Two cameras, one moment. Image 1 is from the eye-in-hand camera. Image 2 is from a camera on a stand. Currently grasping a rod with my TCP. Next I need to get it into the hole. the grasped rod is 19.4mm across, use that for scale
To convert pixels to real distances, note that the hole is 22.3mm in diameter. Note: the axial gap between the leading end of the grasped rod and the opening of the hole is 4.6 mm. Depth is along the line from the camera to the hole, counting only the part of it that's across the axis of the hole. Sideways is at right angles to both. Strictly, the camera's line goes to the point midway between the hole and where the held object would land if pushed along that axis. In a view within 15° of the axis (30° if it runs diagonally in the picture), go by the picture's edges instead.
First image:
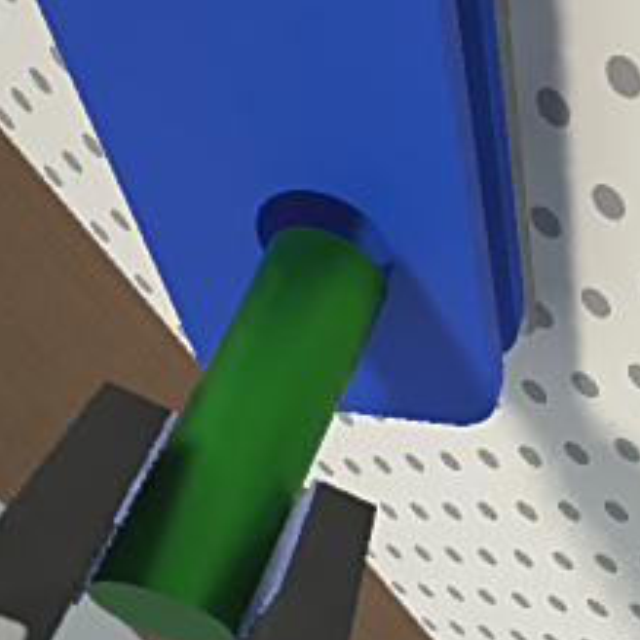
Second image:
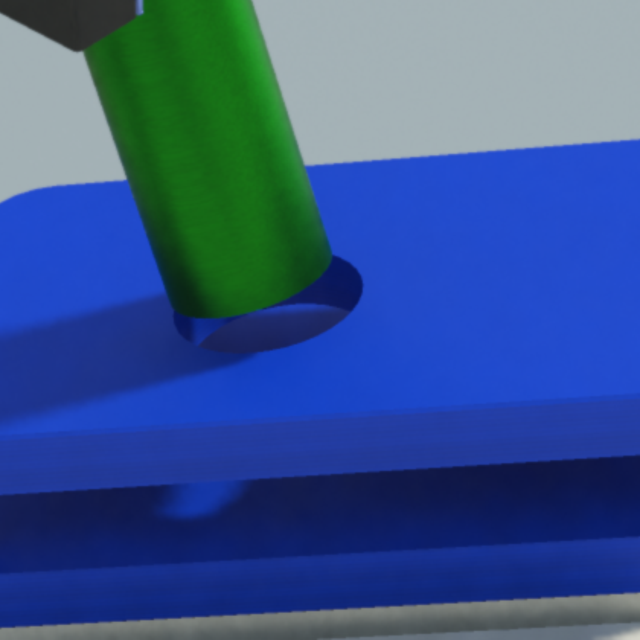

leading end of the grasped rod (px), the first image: (329, 271)
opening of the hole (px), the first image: (324, 246)
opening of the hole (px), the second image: (268, 300)
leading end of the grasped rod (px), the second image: (250, 276)
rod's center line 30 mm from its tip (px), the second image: (171, 38)
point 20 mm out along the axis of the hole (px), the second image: (235, 149)
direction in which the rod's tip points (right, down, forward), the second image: [0.26, 0.88, 0.40]
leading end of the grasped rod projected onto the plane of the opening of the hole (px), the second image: (258, 310)
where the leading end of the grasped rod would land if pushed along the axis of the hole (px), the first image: (338, 252)
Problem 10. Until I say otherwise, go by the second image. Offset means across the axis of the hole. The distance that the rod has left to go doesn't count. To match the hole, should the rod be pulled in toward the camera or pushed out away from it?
Pushed out
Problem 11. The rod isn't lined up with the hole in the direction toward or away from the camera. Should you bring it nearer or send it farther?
Farther
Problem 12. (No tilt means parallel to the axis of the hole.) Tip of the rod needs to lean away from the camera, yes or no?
Yes
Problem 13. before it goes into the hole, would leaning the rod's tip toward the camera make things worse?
yes
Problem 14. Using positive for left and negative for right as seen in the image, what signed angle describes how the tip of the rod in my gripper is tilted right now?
-5°
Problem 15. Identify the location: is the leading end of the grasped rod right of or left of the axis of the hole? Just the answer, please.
left
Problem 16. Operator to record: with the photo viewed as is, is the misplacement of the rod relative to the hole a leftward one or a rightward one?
Leftward
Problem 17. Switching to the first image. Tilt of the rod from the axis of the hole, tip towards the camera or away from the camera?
towards
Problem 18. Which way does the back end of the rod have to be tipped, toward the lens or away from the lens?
Toward the lens
